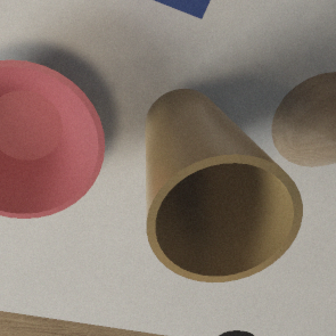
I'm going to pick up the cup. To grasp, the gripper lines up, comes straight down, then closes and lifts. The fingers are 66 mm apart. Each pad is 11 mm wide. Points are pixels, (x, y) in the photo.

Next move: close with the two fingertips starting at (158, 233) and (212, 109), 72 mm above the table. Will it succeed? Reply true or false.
true
